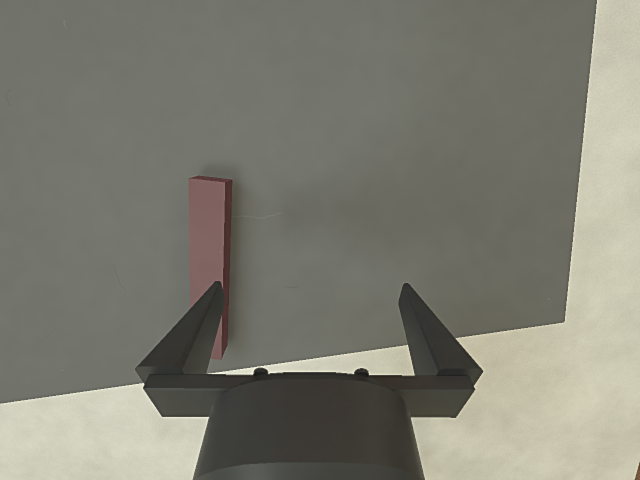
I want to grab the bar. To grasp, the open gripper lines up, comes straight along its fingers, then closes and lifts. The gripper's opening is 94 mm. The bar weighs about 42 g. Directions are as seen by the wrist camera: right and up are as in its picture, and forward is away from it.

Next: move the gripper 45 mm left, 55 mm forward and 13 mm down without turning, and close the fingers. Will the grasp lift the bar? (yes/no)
yes

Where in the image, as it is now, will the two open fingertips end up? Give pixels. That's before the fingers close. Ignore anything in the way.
(185, 296) and (317, 298)

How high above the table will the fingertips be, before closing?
8 mm

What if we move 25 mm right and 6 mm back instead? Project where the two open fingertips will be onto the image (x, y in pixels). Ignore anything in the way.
(269, 293) and (453, 295)

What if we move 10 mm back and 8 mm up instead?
(216, 279) and (406, 281)

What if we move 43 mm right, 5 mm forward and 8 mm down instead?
(305, 304) and (477, 306)

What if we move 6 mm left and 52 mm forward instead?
(239, 278) and (373, 280)
